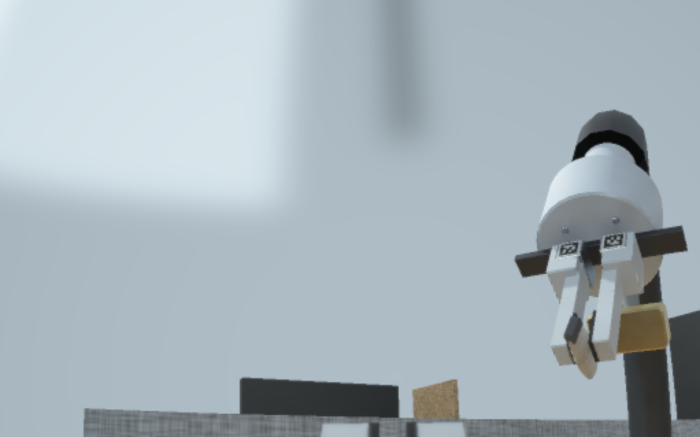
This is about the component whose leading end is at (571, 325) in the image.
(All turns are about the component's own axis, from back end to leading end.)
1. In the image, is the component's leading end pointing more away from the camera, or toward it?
Toward

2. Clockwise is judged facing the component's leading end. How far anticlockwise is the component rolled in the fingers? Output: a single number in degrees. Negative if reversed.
-20.0
